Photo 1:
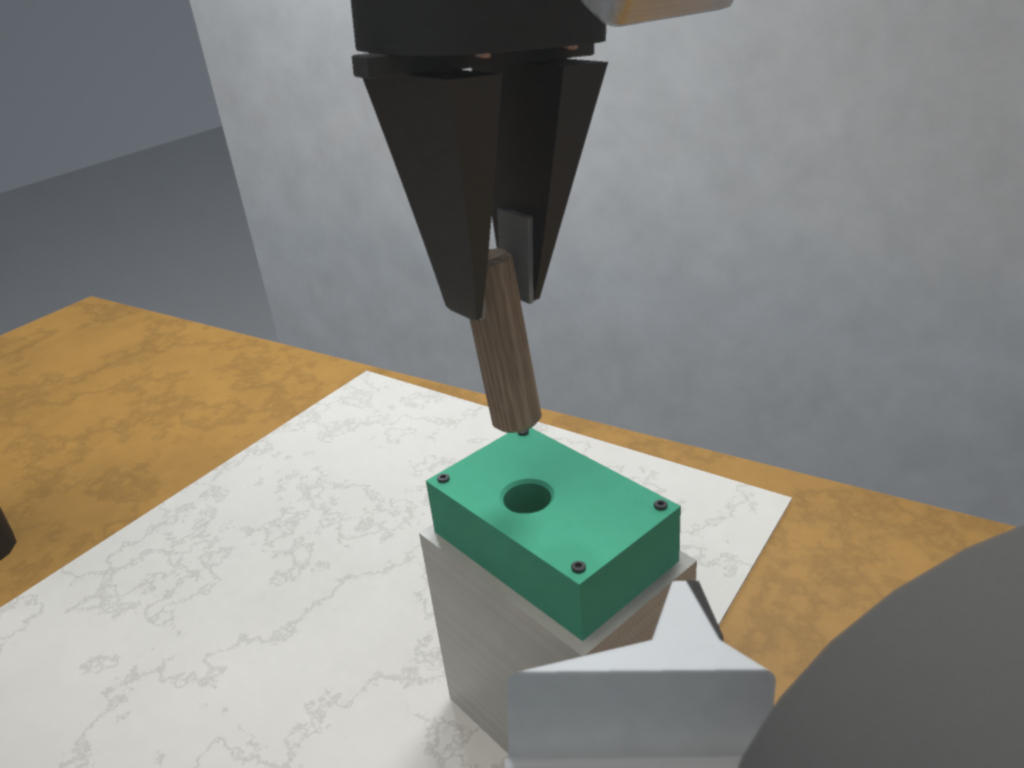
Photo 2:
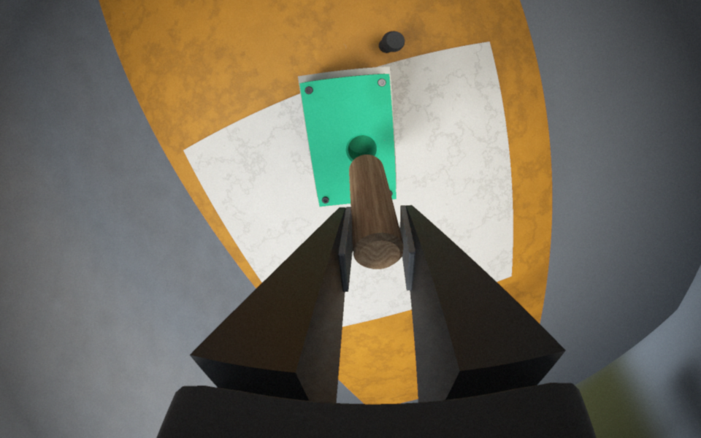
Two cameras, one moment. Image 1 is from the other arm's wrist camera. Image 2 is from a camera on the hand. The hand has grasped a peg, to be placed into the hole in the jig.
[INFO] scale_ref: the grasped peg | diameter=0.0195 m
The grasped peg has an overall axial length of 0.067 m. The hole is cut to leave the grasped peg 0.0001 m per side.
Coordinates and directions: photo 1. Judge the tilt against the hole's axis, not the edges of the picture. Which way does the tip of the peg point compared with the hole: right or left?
Right

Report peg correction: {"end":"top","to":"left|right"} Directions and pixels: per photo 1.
{"end":"top","to":"right"}

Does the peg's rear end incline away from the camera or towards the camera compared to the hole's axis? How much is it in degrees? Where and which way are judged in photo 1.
Away, 7 degrees

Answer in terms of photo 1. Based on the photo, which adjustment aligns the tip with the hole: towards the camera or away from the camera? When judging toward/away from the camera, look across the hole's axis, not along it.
Towards

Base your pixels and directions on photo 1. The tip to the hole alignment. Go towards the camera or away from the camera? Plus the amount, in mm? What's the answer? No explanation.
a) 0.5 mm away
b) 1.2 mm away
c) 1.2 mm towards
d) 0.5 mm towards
c

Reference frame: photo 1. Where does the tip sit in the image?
(517, 423)

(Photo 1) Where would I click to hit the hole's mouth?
(526, 495)

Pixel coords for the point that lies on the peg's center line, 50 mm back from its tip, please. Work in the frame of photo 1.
(493, 300)

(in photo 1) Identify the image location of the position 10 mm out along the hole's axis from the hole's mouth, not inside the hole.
(525, 475)

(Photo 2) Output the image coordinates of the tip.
(366, 168)

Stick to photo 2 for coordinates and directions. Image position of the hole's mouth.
(362, 149)

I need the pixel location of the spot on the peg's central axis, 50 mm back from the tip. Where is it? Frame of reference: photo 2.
(375, 226)

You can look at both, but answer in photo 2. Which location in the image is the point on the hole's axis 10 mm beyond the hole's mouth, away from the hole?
(363, 153)

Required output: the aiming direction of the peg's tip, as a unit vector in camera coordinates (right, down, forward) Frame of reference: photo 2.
[-0.03, -0.62, 0.78]

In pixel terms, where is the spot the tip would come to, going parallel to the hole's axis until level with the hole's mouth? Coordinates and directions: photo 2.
(362, 151)

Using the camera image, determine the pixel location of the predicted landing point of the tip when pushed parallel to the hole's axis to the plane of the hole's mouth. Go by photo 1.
(524, 493)

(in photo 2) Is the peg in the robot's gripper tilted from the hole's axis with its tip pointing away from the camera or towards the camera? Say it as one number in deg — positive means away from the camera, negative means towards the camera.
-9

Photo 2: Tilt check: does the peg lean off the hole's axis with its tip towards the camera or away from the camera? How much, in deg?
Towards, 9 degrees
